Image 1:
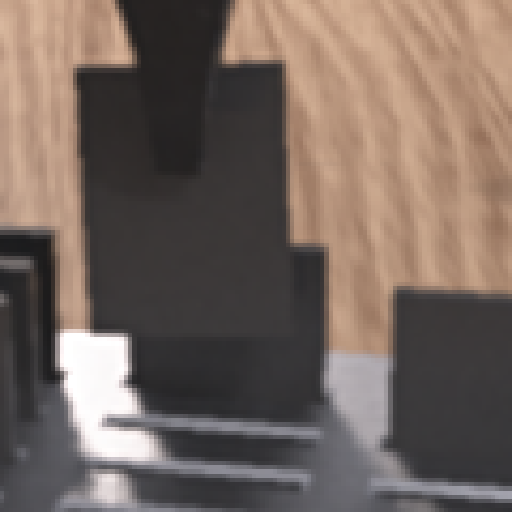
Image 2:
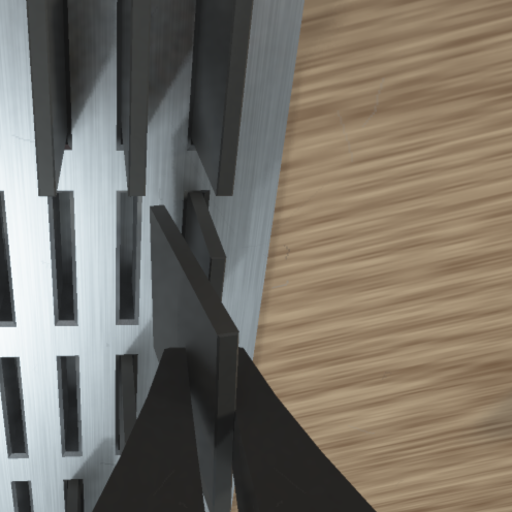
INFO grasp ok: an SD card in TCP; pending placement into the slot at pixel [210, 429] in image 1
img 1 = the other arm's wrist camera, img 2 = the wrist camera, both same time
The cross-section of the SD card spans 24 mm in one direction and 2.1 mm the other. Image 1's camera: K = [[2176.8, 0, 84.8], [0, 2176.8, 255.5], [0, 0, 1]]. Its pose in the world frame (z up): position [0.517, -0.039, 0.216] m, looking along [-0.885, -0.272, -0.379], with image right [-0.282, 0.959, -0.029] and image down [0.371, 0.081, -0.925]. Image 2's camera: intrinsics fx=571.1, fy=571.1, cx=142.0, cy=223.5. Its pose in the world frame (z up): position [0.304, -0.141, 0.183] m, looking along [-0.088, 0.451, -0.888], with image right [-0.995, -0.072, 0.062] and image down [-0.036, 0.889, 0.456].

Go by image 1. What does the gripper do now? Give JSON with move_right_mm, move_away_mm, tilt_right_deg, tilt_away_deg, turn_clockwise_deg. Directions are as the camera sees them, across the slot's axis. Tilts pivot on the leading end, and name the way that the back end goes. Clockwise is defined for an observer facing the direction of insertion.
{"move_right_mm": 2.0, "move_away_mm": -4.5, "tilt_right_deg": 2, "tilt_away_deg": -7, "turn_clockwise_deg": 3}

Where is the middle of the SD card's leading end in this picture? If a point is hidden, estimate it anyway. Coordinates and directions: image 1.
[191, 335]

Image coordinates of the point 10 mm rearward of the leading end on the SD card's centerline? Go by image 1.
[187, 252]

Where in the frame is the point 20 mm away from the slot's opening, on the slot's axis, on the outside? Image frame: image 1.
[208, 270]

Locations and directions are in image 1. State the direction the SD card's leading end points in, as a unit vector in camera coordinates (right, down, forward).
[0.06, 0.97, 0.25]

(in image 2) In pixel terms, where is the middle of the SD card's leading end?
[158, 279]

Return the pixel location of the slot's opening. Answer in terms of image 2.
[128, 261]

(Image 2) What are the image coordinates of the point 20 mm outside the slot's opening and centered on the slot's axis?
[134, 337]

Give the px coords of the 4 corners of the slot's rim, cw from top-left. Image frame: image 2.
[120, 194], [138, 194], [135, 321], [119, 322]

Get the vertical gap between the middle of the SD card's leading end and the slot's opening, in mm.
9.9 mm

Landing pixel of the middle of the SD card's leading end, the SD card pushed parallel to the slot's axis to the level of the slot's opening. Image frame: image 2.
[152, 246]

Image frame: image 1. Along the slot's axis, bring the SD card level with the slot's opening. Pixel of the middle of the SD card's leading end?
[192, 411]
